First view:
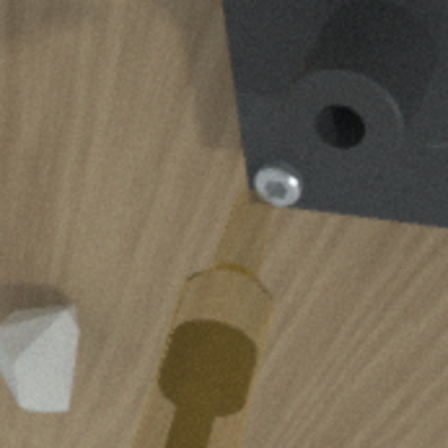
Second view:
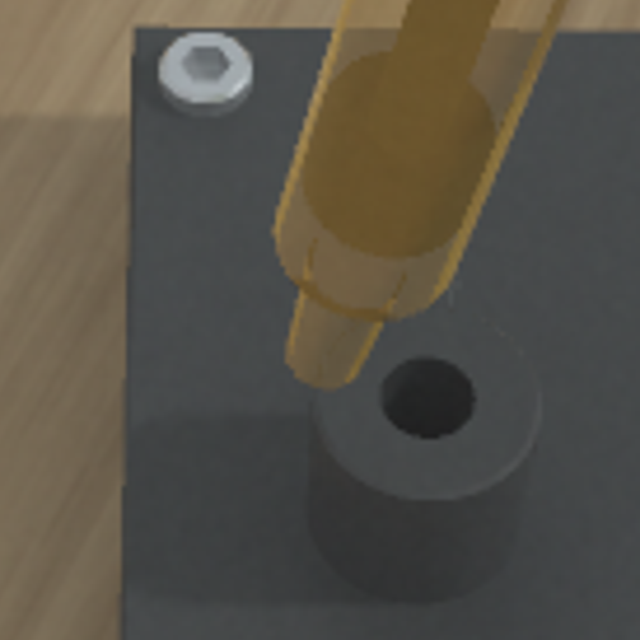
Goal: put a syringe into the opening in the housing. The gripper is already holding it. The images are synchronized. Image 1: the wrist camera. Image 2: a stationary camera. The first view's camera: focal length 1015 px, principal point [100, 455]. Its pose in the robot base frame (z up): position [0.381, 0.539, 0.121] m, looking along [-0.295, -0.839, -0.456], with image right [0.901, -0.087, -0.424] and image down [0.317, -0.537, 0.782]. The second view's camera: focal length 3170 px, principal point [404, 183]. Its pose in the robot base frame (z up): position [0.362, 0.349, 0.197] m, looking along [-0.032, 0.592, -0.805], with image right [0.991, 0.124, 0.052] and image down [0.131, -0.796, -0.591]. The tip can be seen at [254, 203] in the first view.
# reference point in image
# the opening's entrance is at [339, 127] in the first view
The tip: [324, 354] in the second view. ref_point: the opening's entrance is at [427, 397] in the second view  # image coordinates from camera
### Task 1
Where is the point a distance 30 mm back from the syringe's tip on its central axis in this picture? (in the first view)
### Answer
[193, 418]

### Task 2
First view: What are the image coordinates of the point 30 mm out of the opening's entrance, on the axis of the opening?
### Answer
[247, 311]

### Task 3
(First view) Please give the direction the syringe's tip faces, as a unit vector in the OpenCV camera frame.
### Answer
[0.28, -0.86, 0.43]

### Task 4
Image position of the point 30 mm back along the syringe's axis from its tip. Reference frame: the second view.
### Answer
[420, 93]

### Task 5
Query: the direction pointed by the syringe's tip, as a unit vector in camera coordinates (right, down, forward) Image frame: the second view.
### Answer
[-0.19, 0.50, 0.84]

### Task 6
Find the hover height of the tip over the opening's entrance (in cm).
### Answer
1.05 cm

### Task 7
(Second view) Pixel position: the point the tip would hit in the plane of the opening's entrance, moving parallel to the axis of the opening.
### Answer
[319, 445]

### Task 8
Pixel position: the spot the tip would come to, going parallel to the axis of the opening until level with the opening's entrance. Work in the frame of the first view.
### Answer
[285, 146]

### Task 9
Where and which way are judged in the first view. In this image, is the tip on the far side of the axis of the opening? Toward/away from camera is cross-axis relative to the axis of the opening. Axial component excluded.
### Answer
yes

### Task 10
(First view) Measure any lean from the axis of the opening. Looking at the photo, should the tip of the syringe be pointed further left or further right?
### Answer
It should be pointed further right.

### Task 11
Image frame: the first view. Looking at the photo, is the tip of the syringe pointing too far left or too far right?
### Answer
It's pointing too far left.

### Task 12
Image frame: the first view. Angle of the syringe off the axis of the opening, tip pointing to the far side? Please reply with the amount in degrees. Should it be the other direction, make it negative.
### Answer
-2

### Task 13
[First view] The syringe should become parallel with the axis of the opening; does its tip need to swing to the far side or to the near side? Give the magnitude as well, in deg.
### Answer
far side, 2°

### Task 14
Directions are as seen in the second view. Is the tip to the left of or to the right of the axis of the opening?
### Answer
left
